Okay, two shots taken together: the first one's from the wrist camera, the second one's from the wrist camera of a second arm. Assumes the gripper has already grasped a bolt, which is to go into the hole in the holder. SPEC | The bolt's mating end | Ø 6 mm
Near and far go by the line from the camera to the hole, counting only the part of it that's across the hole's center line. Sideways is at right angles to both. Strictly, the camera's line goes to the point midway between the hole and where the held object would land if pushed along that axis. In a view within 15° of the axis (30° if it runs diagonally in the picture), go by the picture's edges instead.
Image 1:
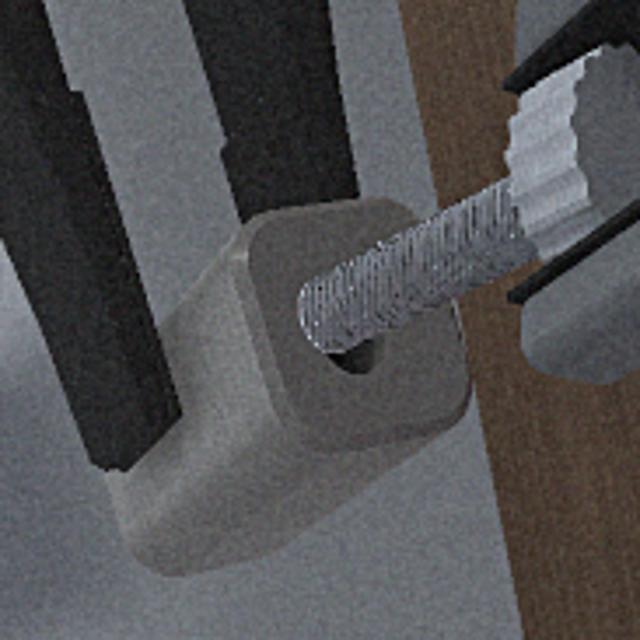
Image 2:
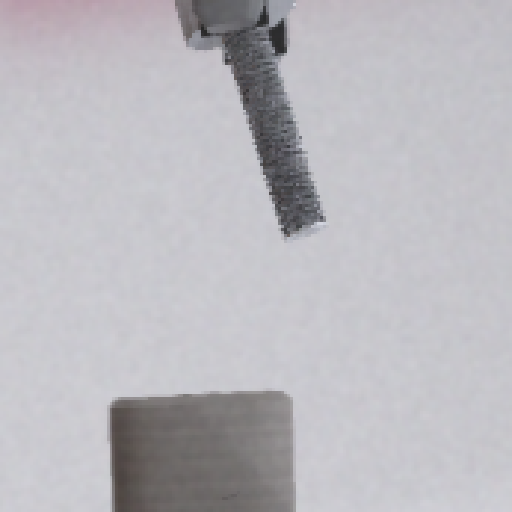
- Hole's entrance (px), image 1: (352, 338)
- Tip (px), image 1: (324, 318)
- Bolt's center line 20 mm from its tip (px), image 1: (500, 228)
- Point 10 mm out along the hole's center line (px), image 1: (400, 295)
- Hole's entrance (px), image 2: (206, 393)
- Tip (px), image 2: (305, 233)
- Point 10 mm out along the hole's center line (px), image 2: (203, 313)
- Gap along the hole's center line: 19.5 mm
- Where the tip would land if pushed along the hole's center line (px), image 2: (309, 387)
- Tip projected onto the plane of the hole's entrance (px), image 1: (236, 402)

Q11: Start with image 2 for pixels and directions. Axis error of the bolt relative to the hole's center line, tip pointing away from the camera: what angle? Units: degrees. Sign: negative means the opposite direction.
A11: -3

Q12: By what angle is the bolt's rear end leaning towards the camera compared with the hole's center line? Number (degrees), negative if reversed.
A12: -3

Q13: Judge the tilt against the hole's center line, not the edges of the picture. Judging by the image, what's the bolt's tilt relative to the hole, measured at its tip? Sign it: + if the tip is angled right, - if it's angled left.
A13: 16°

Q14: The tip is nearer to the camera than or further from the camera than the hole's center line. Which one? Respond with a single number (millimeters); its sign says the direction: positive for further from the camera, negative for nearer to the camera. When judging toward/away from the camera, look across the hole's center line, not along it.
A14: 5.7

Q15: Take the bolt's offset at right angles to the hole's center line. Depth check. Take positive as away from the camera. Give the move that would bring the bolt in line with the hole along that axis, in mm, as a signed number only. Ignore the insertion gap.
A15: -5.7
